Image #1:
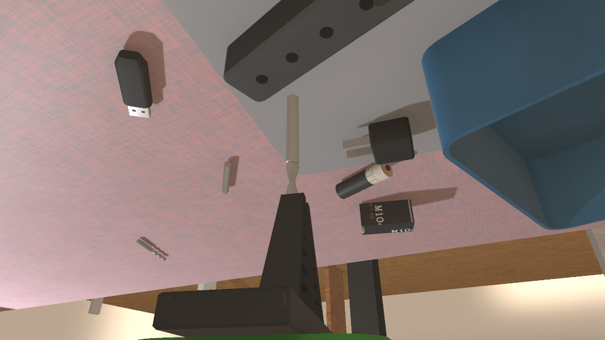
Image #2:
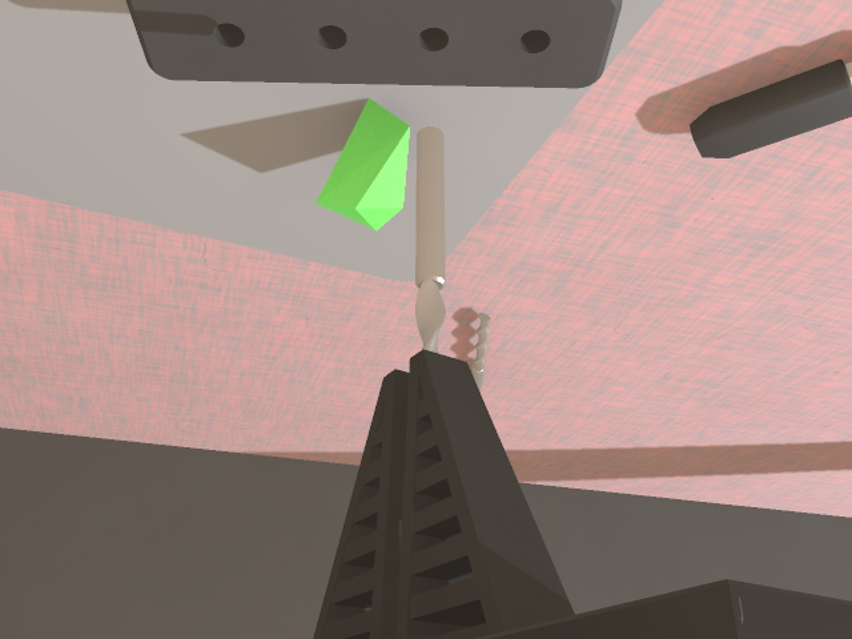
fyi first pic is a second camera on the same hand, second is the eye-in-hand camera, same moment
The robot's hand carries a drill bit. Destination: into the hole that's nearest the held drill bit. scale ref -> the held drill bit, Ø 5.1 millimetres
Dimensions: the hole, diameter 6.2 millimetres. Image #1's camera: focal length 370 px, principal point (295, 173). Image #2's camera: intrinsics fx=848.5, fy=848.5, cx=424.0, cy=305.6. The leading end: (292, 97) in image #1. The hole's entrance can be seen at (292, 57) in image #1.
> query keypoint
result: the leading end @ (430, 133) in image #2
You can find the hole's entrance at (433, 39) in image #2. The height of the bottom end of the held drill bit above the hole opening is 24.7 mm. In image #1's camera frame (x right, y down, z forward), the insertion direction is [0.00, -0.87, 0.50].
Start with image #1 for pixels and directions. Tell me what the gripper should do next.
Shift the drill bit 0.6 mm farther from the camera. Then slide it straight in.
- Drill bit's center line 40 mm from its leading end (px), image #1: (292, 178)
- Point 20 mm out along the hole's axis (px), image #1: (291, 90)
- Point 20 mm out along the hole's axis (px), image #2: (434, 114)
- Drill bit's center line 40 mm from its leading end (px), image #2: (430, 320)
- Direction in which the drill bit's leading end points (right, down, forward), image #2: [0.00, -0.86, 0.50]
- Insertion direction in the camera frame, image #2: [0.00, -0.86, 0.50]
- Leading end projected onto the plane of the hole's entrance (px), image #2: (429, 40)
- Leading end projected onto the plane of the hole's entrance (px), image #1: (292, 56)
